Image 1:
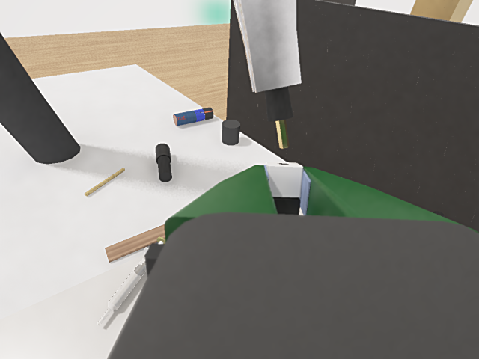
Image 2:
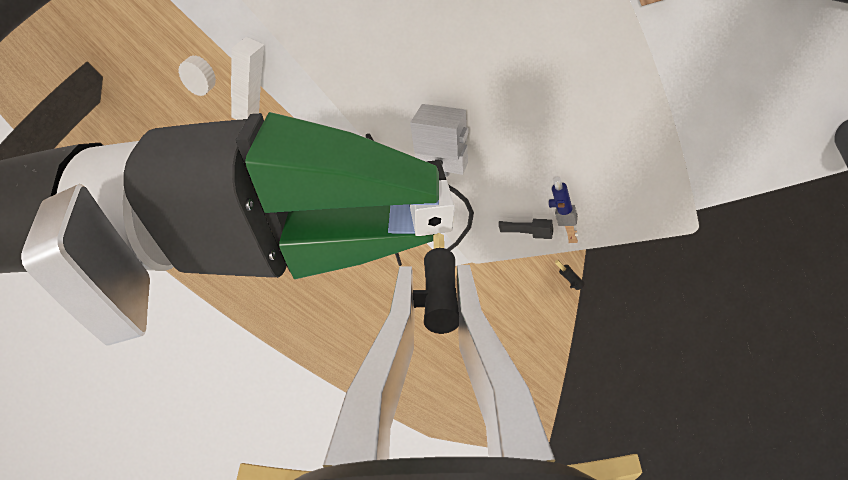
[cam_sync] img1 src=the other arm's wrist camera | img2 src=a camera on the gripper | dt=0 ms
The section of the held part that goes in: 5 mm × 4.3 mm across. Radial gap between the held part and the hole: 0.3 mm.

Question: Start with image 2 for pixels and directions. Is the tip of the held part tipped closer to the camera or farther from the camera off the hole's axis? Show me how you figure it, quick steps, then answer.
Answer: If it were straight, the held part would be seen about 52° from end-on
It's seen about 38° from end-on
Its rear end leans 52 - 38 = 14° closer to the camera, so its tip points farther from the camera
Answer: Farther
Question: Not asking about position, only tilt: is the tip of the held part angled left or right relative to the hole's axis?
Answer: Right
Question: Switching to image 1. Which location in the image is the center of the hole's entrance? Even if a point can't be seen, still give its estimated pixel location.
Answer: [283, 163]
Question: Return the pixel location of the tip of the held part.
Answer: [284, 147]
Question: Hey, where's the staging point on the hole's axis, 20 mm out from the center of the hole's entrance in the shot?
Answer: [286, 124]
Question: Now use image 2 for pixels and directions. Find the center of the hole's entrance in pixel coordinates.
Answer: [434, 221]
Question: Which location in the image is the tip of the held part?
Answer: [438, 237]
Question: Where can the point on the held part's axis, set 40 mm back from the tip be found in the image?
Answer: [441, 311]
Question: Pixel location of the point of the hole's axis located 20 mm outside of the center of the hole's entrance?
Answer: [444, 259]
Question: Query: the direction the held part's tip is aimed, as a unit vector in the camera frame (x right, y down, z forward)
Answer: [0.00, -0.62, 0.79]
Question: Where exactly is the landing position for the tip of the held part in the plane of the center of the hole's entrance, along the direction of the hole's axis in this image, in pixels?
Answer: [434, 221]
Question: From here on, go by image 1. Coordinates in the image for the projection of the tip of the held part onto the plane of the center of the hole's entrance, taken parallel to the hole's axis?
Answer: [283, 163]
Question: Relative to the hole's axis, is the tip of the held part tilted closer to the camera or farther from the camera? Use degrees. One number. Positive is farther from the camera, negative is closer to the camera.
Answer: 12
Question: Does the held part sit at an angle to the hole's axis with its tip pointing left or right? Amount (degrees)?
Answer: Right, 12°
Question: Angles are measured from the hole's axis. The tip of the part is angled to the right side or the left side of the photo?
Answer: It is angled to the right side.
